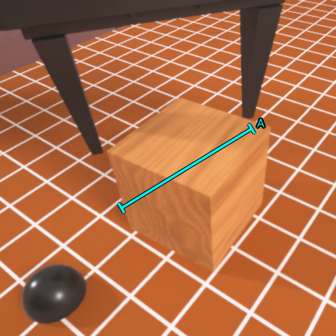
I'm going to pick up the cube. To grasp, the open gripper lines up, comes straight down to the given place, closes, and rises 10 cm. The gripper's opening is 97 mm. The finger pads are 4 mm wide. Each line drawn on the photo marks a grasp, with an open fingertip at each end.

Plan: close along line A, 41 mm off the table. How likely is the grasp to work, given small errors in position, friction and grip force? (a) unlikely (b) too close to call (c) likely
c
